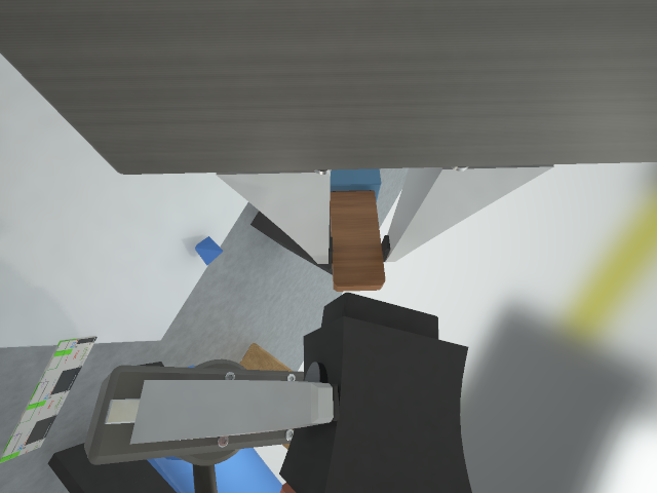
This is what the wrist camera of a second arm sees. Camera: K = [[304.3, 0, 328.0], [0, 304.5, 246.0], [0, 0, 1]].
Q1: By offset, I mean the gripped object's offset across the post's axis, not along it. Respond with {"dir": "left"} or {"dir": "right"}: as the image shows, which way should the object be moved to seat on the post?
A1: {"dir": "left"}
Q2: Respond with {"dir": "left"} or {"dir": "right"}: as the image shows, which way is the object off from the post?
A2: {"dir": "right"}
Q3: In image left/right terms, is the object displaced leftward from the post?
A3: No
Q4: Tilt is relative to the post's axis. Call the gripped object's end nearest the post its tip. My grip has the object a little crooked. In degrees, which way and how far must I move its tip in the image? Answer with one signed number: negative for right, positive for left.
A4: 9.5°
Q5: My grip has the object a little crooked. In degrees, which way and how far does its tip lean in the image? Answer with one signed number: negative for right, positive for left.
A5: -9.5°
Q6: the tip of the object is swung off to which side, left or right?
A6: right
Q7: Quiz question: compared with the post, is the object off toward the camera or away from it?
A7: Toward it
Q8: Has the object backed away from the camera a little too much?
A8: No
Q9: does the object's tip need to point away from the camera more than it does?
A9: no
